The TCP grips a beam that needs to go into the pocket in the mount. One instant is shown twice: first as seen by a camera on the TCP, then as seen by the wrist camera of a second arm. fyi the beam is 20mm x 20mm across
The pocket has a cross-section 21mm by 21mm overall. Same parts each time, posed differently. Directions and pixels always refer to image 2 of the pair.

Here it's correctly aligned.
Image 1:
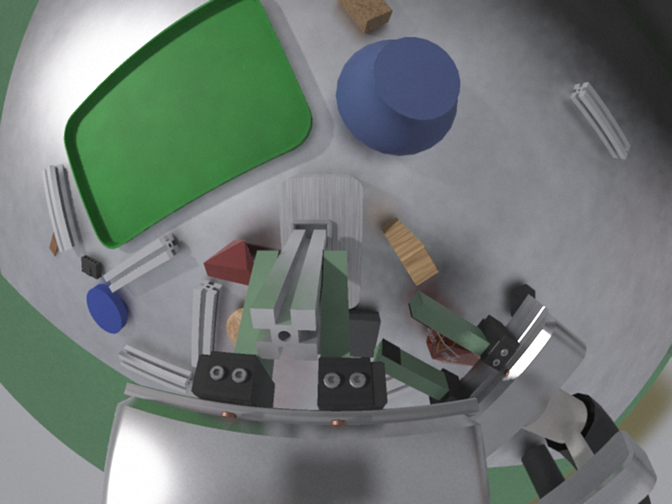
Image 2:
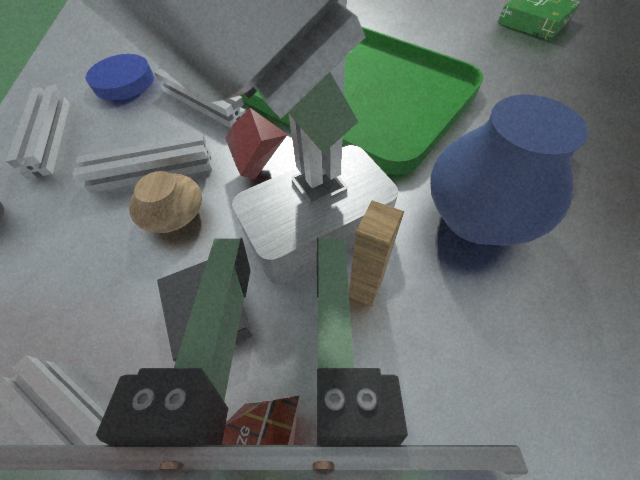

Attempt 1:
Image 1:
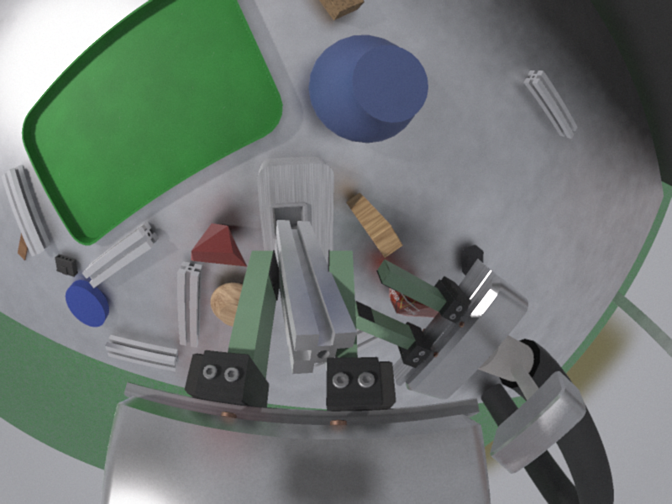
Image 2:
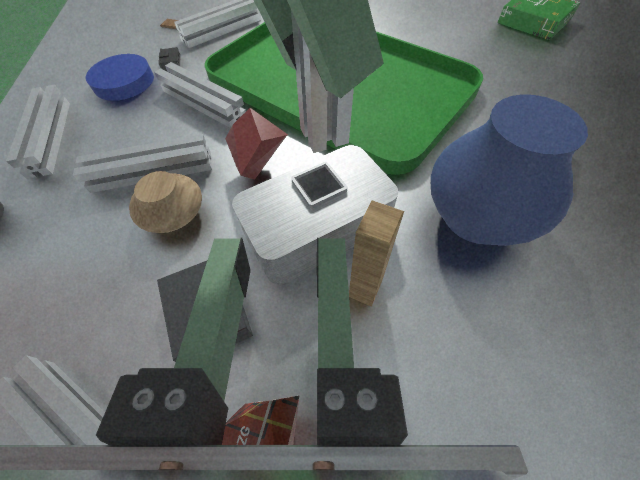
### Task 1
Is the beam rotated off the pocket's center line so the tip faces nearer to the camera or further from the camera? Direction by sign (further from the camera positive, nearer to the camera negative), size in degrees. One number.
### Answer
2

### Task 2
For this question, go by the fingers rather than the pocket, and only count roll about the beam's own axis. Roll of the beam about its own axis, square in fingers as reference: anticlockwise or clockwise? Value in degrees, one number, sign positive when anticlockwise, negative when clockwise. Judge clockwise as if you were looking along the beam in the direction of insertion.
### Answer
-9

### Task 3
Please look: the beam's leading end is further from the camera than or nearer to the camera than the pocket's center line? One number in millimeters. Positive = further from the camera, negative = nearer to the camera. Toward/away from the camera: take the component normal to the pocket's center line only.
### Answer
1.8

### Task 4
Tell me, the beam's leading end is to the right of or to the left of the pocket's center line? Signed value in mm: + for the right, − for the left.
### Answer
4.2

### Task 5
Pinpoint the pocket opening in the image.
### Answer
[318, 182]

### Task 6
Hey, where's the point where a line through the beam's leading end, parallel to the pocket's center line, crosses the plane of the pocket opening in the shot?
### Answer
[325, 179]

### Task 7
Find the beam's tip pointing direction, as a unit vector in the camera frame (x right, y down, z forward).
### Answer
[0.01, 0.49, 0.87]

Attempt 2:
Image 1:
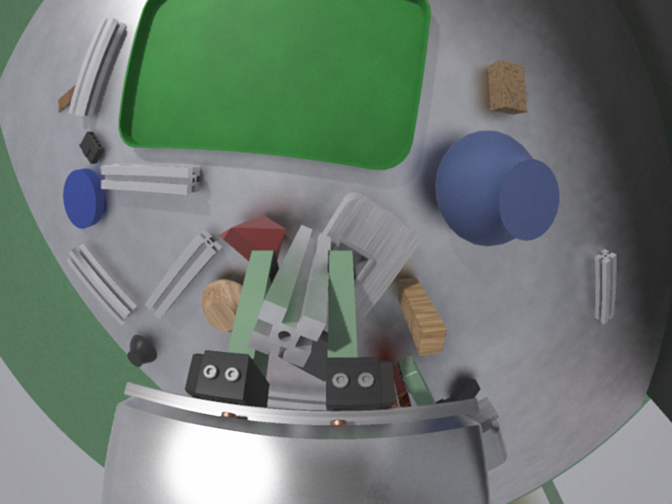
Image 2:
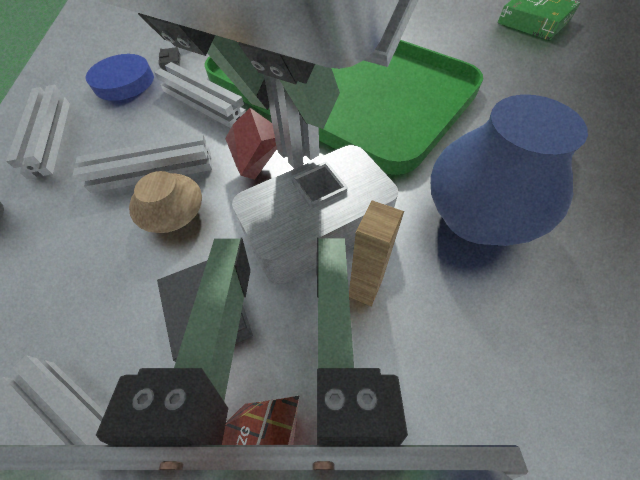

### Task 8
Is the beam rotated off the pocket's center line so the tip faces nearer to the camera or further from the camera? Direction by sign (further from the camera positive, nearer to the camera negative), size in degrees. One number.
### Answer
0

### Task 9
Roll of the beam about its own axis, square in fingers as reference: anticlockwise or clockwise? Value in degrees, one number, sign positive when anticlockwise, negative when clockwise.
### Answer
-24

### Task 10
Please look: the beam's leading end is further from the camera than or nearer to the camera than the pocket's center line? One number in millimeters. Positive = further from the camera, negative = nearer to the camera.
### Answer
24.8

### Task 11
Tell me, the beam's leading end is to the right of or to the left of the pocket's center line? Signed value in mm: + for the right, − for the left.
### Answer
-11.5

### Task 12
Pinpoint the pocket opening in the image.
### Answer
[318, 182]

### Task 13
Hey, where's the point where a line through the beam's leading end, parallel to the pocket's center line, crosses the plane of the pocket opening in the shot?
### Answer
[298, 155]

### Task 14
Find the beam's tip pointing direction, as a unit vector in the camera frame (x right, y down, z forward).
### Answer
[0.03, 0.52, 0.85]
